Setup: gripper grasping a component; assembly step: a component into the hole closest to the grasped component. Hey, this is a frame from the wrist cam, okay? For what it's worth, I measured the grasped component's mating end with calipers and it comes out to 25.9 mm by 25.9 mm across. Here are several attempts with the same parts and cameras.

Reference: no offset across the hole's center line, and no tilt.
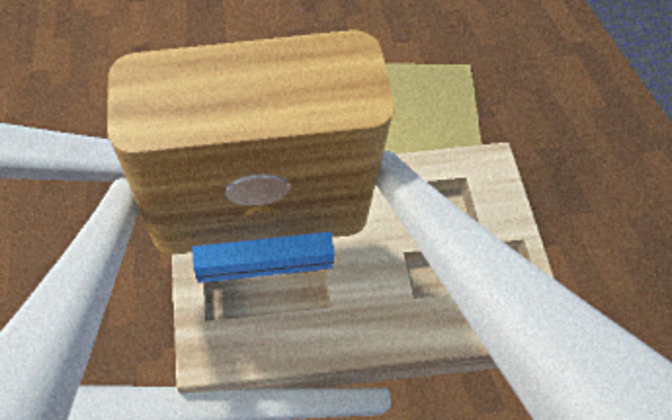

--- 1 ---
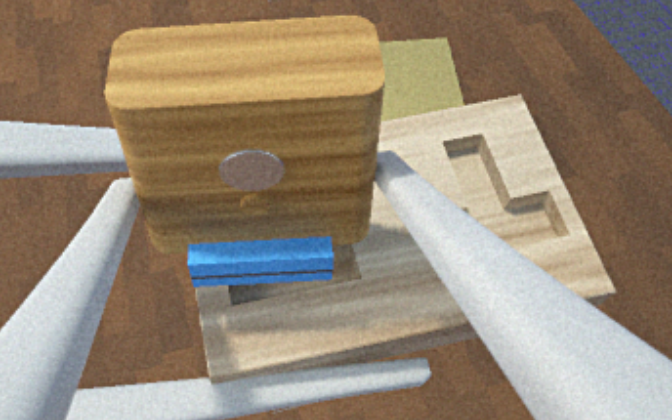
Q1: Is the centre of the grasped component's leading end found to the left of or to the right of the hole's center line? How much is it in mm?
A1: left, 4.4 mm
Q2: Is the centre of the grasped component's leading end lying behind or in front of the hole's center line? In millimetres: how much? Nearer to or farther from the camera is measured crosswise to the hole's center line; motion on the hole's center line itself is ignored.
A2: in front, 4.1 mm
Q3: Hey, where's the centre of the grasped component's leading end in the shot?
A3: (261, 227)
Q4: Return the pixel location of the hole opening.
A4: (282, 231)

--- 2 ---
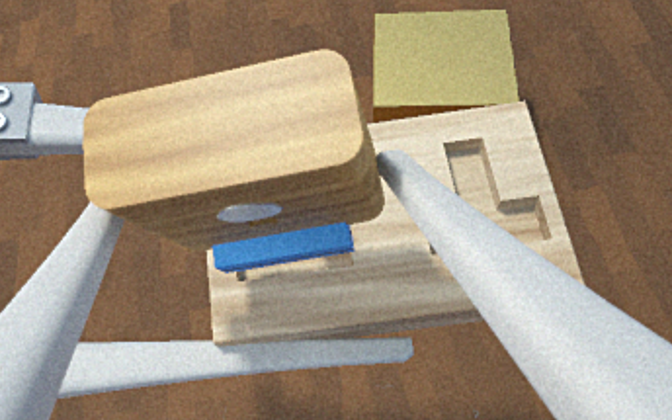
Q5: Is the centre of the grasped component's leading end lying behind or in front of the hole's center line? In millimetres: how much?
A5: in front, 6.1 mm
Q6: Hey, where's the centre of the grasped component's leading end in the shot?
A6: (281, 200)
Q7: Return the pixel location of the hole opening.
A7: (287, 218)

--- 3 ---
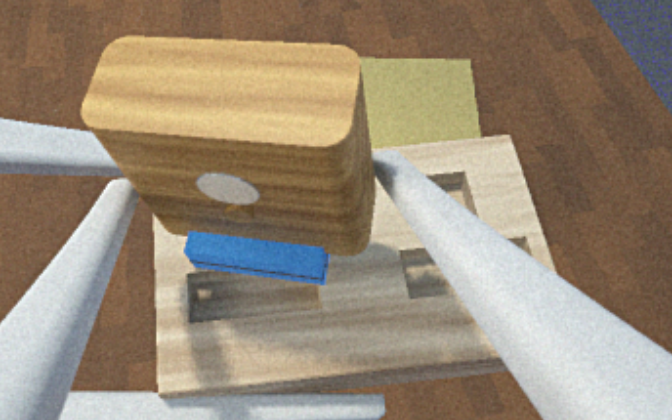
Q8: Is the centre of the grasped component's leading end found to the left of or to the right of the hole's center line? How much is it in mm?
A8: right, 5.4 mm
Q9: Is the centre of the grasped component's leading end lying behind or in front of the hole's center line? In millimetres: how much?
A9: behind, 2.0 mm
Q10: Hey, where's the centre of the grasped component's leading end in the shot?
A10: (272, 217)
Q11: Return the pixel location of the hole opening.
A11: (249, 252)
